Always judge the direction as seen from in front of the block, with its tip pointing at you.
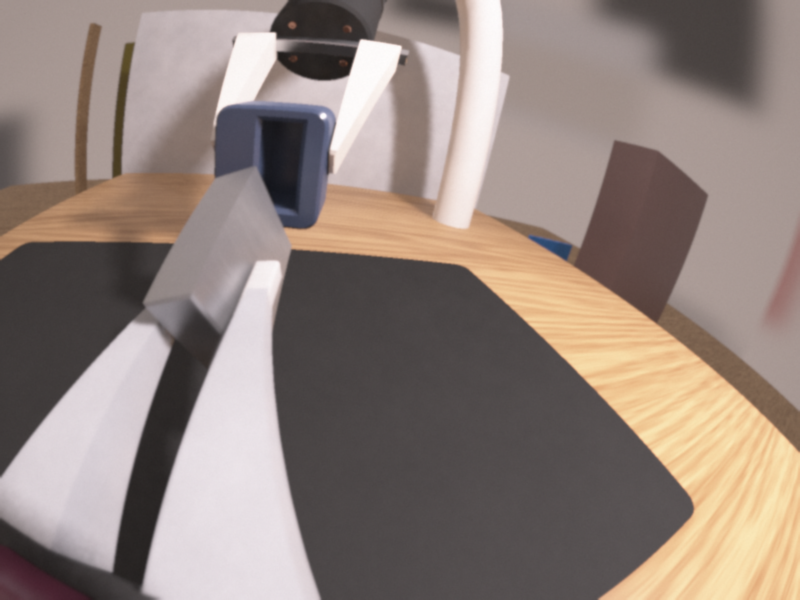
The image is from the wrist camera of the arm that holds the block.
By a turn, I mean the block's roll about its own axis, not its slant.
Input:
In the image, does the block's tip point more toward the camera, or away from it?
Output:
Away

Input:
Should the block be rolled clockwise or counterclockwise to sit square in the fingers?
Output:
Counterclockwise

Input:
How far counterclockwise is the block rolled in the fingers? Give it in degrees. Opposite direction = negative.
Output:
-13
